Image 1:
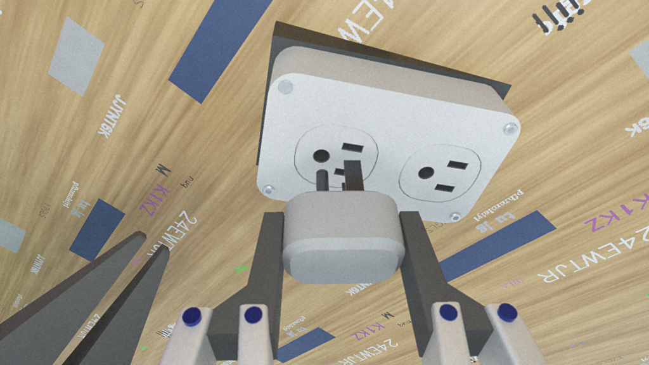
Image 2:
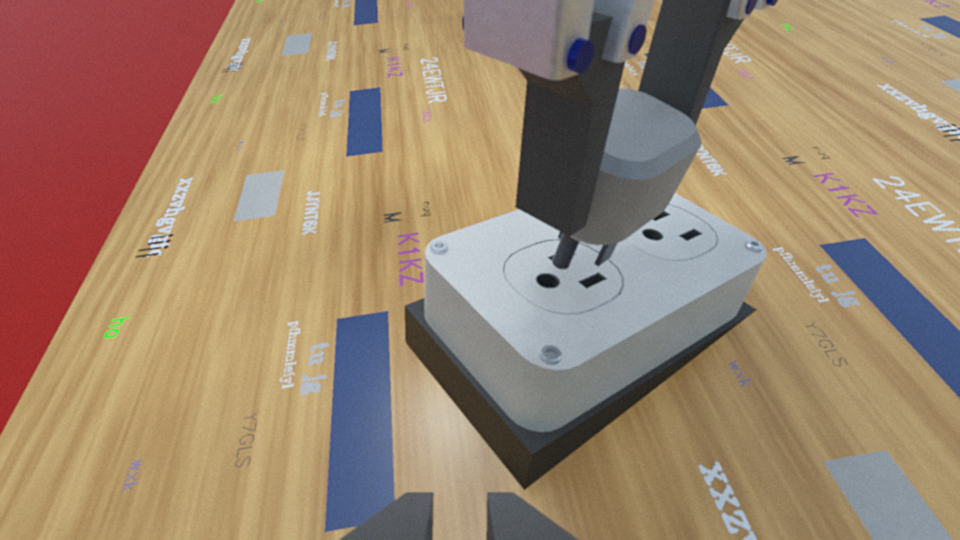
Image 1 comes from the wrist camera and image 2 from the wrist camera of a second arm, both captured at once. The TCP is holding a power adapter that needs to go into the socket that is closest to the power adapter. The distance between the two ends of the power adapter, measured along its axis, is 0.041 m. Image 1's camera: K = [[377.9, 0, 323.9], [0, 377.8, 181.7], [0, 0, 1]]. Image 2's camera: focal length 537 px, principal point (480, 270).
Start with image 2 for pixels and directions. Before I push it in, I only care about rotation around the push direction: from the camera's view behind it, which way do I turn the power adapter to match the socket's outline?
Clockwise
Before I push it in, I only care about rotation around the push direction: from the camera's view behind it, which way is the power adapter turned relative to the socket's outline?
Counterclockwise
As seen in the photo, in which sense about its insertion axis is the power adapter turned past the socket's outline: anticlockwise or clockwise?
anticlockwise
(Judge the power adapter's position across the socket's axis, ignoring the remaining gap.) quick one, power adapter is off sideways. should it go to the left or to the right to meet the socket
to the left
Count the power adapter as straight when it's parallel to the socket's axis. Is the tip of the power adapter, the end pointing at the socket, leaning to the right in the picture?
No
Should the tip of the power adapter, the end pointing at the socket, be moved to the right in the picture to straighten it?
Yes
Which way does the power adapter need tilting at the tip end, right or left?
Right
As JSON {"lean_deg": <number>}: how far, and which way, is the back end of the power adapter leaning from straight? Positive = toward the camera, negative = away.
{"lean_deg": 4}
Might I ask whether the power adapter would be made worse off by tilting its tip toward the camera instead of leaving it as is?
No
